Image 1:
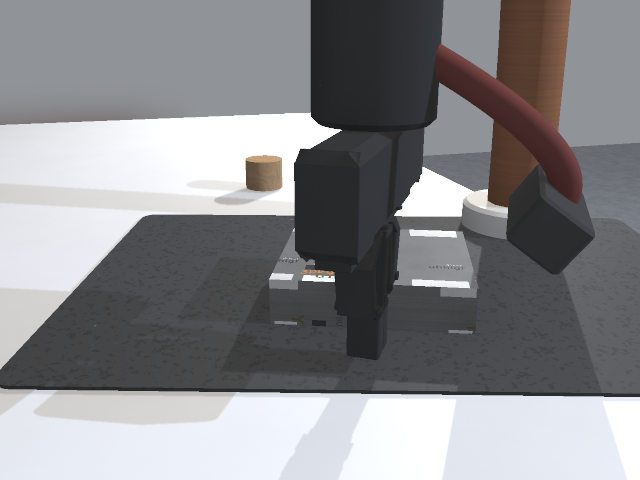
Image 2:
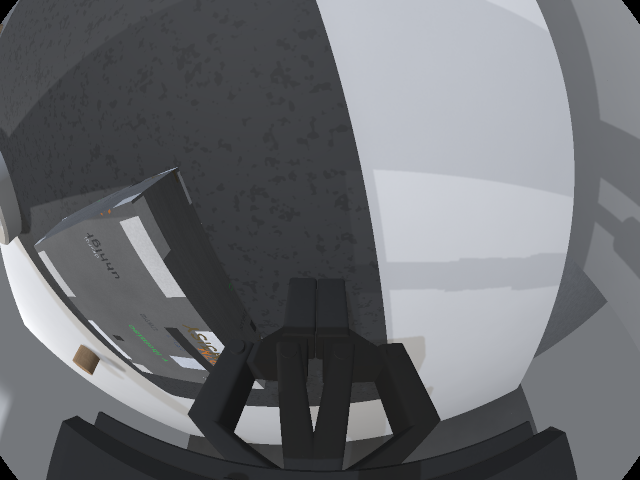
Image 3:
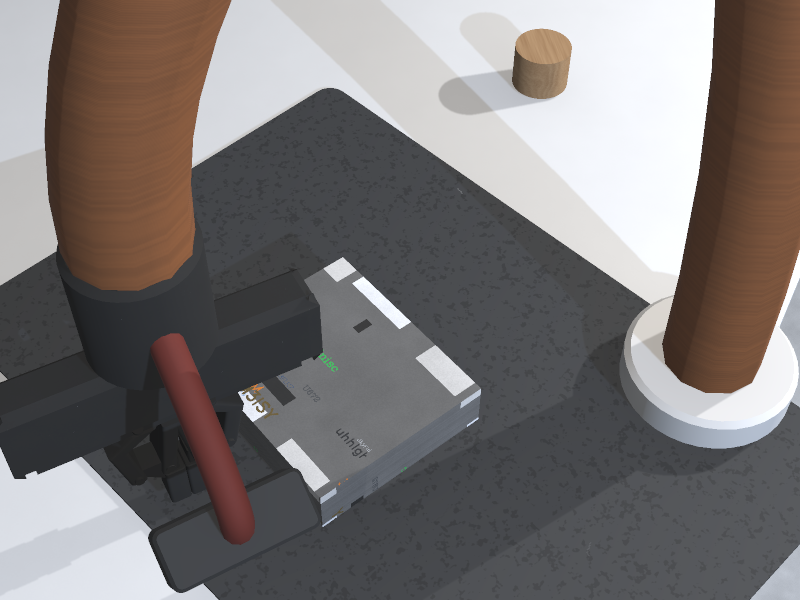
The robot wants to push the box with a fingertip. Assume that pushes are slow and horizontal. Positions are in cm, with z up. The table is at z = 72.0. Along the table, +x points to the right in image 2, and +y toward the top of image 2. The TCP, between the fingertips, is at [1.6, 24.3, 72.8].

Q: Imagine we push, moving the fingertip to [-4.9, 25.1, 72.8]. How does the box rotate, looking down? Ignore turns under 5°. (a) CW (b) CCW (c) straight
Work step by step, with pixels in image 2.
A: The push goes from [316, 292] to [167, 272].
In image 2, it goes mostly left.
The center of mass is at [145, 308]. Projected to the push's height, it's at [149, 300].
The push's line passes above the center of mass.
Pushing left, above the center of mass, turns it counterclockwise.
Answer: b

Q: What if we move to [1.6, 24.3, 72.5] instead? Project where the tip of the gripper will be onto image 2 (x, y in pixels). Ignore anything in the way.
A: [317, 286]
